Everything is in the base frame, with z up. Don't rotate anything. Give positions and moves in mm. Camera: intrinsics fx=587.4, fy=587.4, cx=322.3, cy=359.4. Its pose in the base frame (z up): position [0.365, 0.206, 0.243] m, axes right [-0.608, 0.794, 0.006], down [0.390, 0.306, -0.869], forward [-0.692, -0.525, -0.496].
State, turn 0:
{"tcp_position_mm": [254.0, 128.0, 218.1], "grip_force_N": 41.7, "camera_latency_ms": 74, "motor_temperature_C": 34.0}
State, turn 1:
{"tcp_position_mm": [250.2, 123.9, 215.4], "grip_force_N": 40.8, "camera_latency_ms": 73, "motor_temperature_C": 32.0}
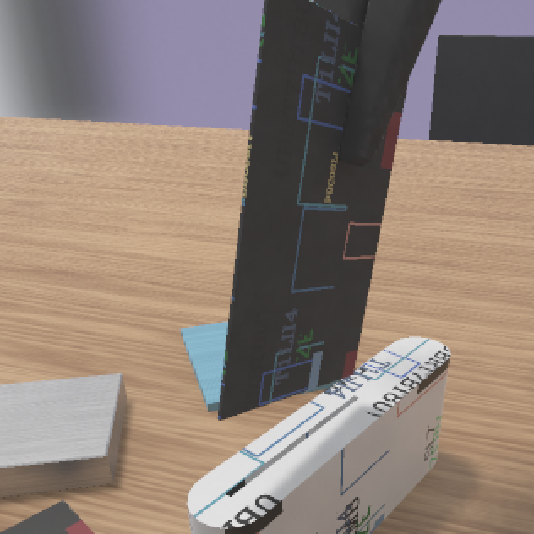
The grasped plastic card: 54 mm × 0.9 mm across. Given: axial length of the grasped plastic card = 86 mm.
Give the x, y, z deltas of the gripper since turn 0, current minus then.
[-3.8, -4.1, -2.7]
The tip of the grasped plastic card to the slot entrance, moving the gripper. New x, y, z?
[248.3, 123.8, 199.4]
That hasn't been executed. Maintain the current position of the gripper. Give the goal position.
[250.2, 123.9, 215.4]
